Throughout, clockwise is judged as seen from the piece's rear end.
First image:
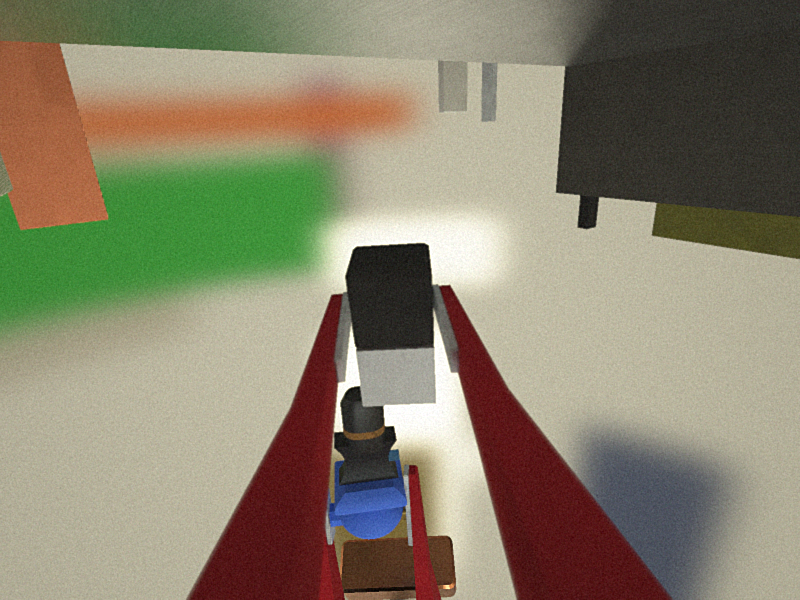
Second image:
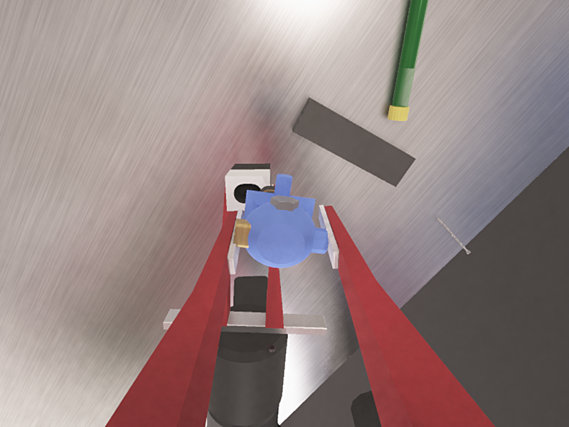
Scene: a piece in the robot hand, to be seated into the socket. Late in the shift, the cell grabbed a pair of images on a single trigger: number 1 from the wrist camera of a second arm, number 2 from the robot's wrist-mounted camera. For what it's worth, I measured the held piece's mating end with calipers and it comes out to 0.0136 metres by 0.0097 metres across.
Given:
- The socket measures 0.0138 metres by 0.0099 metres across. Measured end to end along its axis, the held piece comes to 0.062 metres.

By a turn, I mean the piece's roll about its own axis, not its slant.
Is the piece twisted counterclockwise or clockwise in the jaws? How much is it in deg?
clockwise, 11 deg
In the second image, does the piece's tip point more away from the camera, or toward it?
away
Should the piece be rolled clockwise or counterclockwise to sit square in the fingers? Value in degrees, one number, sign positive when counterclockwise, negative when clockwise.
11
